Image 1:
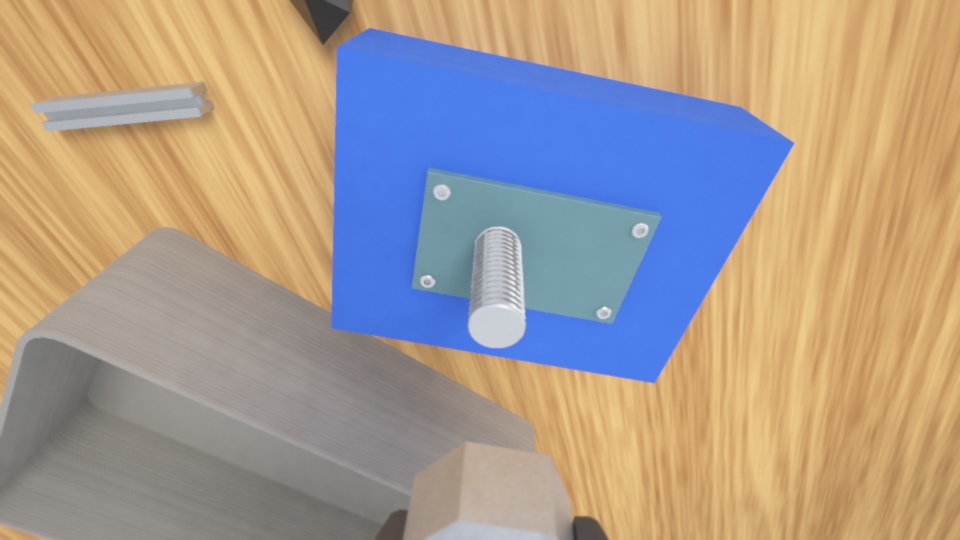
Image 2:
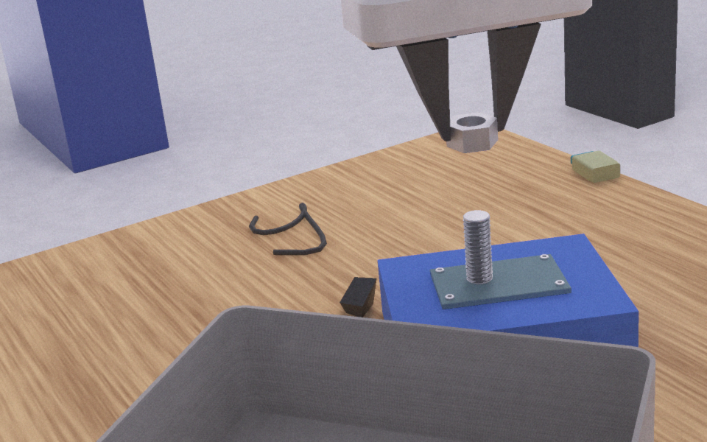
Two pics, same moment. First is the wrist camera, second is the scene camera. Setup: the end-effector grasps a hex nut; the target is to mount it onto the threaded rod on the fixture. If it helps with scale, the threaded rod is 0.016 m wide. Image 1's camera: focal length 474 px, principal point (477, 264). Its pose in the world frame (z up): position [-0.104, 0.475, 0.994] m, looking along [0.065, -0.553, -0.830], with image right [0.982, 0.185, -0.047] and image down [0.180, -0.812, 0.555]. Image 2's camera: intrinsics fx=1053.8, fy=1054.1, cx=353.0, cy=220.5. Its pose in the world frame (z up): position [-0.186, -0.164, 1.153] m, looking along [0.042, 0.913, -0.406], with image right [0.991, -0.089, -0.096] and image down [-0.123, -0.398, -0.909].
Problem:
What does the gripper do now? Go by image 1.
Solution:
It's lined up and straight, so guide it straight on.
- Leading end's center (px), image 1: (493, 486)
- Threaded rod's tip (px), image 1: (496, 328)
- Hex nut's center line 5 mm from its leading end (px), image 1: (492, 513)
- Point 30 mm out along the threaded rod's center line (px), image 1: (494, 422)
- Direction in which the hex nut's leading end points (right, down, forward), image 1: [0.06, -0.57, 0.82]
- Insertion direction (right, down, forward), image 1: [0.05, -0.56, 0.83]
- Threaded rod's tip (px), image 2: (476, 215)
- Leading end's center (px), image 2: (472, 143)
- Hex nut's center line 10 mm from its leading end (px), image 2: (471, 127)
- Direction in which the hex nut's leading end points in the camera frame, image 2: [0.10, 0.90, 0.43]
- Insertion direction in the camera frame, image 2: [0.10, 0.91, 0.41]
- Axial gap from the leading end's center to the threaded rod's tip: 44.5 mm
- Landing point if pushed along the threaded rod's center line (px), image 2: (476, 215)
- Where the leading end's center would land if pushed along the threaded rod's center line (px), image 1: (496, 328)
